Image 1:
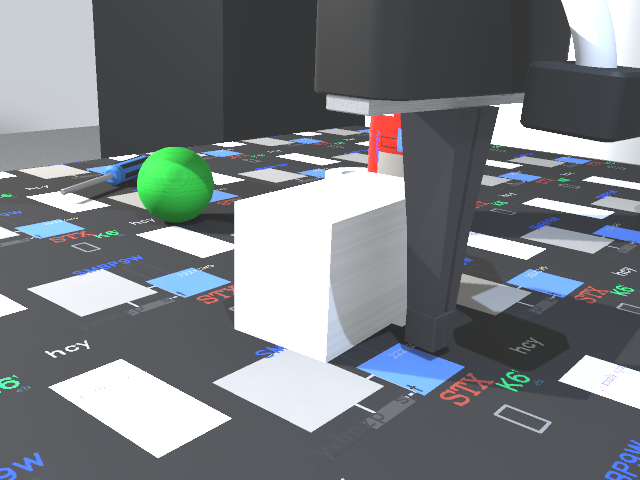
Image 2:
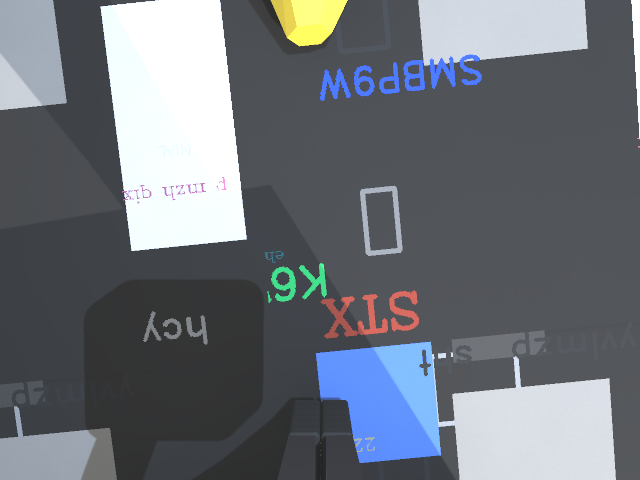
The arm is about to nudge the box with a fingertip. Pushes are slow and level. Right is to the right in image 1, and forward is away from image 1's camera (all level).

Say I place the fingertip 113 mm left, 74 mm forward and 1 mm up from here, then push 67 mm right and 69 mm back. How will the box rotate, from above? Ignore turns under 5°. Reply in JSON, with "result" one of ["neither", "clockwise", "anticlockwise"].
{"result": "anticlockwise"}
